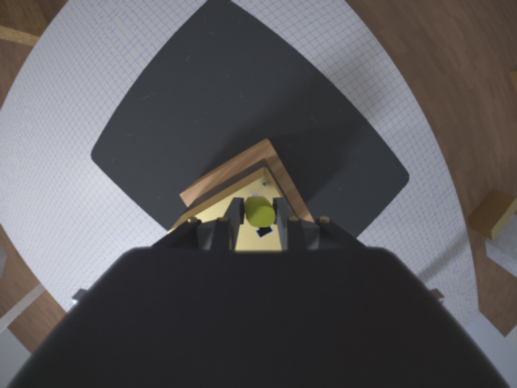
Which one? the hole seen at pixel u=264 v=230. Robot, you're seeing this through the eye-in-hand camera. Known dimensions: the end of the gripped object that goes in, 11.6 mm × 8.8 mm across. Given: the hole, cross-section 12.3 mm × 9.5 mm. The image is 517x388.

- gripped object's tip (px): [254, 201]
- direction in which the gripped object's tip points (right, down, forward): [-0.10, -0.19, 0.98]
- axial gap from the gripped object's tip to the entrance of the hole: 12 mm
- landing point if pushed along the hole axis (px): [255, 196]
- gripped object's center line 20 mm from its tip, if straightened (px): [254, 209]
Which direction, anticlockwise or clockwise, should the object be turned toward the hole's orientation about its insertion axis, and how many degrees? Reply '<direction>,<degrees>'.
anticlockwise,30
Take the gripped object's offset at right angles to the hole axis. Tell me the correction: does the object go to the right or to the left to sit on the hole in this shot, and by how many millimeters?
To the right, 7 millimeters
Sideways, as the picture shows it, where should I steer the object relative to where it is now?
Further right
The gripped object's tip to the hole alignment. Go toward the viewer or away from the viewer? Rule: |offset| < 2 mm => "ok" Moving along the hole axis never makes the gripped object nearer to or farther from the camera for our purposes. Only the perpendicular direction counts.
away
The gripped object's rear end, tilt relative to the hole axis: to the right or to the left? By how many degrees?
6° right
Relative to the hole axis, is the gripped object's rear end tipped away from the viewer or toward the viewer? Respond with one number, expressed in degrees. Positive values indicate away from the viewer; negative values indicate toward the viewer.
-4
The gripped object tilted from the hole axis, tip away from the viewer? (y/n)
yes
